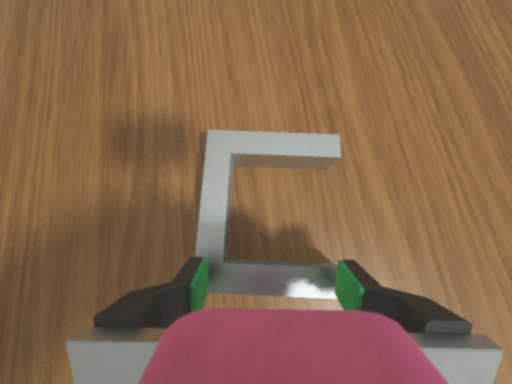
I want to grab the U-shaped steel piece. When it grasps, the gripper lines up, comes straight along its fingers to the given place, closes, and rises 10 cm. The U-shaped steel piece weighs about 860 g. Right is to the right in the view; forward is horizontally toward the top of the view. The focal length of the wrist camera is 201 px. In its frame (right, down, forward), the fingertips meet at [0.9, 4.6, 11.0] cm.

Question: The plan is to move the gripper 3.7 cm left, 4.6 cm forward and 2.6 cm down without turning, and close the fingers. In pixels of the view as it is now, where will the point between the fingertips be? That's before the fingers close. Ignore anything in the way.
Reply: [217, 200]

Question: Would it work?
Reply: Yes

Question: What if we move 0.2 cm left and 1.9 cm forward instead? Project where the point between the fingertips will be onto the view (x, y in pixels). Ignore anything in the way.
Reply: [268, 240]
